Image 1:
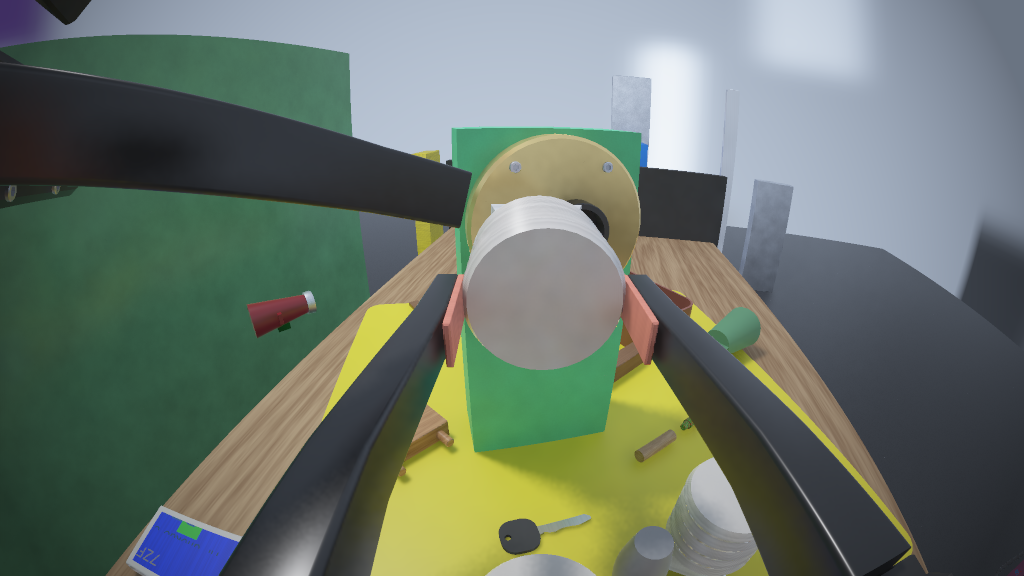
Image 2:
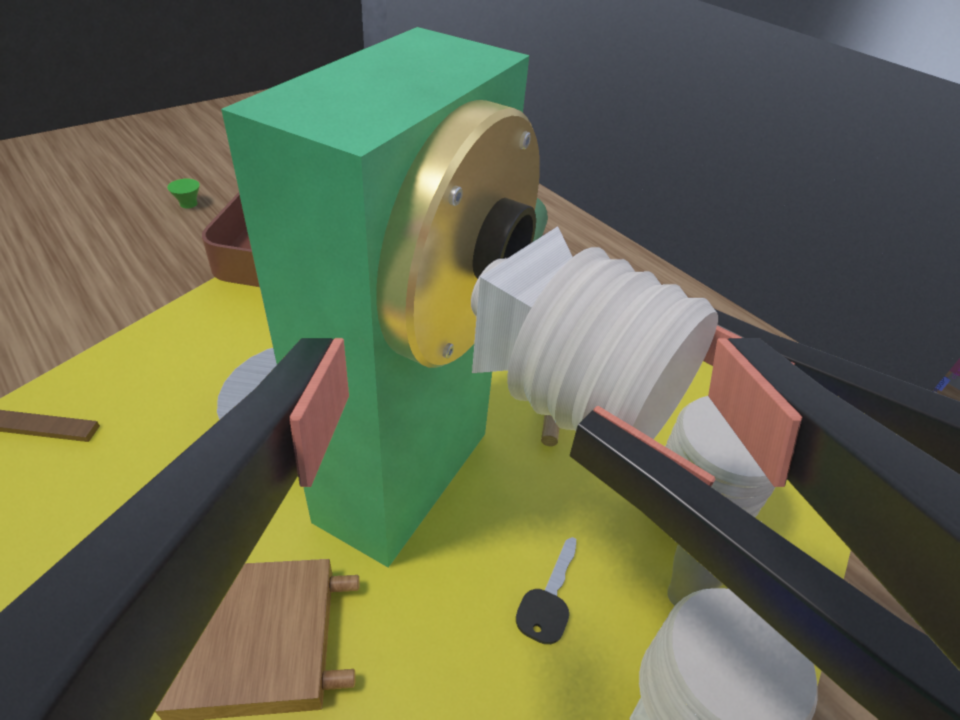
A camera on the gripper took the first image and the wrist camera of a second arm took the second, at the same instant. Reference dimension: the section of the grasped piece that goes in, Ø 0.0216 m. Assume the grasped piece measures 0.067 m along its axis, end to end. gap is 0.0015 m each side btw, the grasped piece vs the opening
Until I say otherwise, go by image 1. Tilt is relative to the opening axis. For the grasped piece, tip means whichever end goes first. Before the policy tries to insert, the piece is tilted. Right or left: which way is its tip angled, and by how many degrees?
Right, 11.4 degrees
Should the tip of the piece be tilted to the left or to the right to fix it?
The tip should be tilted to the left.
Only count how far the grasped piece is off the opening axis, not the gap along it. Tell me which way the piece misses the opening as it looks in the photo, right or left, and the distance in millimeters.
Left, 24.0 millimeters
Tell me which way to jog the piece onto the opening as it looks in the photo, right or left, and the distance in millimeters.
Right, 24.0 millimeters
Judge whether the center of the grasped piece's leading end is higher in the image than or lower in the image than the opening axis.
lower
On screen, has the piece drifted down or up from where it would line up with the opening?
Down
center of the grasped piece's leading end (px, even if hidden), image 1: x=534, y=240
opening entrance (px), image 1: x=581, y=234
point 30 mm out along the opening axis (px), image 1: x=606, y=254
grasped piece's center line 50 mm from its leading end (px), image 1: x=542, y=283
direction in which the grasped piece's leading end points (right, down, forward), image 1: [0.00, -0.41, 0.91]
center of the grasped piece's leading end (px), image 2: x=491, y=287
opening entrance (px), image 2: x=517, y=248
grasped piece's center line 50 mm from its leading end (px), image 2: x=620, y=360
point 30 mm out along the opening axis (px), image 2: x=596, y=276
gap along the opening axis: 2.2 mm
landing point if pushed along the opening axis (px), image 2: x=485, y=285
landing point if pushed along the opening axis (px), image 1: x=533, y=239
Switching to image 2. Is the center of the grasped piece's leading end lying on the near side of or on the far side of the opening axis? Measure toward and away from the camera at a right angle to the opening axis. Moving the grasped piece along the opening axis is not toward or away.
near side
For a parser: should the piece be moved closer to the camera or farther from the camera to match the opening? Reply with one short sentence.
It should be moved farther from the camera.
